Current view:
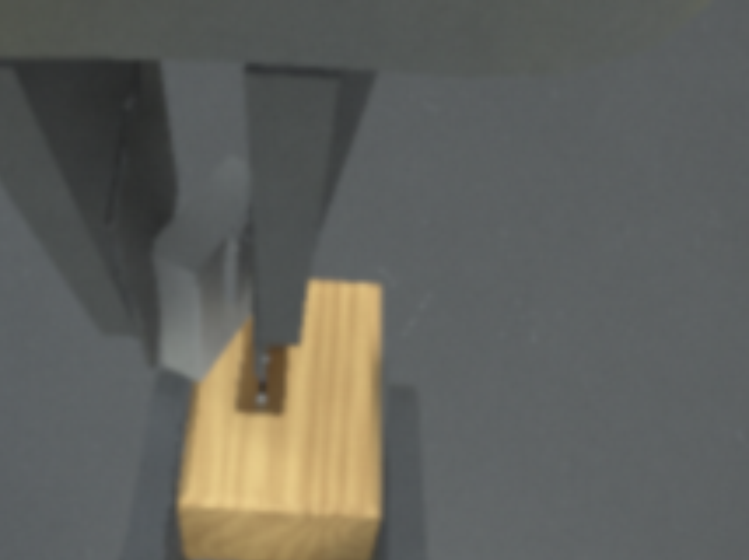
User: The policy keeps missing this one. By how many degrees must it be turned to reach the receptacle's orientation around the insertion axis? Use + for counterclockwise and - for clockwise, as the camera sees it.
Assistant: 25°
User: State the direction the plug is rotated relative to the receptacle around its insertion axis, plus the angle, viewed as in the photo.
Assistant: clockwise, 25°
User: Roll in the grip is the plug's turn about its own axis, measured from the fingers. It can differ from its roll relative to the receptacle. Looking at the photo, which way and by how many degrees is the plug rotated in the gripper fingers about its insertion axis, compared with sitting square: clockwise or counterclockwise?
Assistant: clockwise, 25°
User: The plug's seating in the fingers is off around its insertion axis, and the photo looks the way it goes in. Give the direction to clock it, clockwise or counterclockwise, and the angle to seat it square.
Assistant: counterclockwise, 25°
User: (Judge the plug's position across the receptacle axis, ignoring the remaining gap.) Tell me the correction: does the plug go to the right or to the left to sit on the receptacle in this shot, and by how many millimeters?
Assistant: To the right, 6 millimeters
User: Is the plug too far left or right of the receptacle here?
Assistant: left
